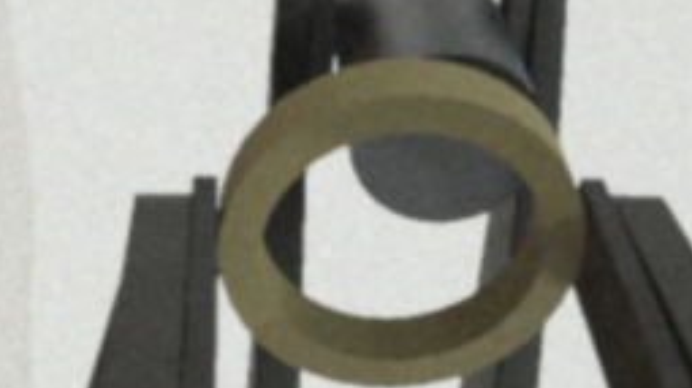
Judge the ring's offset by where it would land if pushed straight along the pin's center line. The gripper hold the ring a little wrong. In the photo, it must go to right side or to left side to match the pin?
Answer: Right side
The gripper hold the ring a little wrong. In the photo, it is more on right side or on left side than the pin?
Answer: Left side
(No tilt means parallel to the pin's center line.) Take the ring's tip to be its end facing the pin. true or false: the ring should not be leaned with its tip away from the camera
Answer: false
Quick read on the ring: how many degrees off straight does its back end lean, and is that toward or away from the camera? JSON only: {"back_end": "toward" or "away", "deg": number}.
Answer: {"back_end": "away", "deg": 2}
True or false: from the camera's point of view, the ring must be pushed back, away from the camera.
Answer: False
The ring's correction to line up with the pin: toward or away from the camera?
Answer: Toward
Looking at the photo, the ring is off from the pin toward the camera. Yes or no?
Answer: No
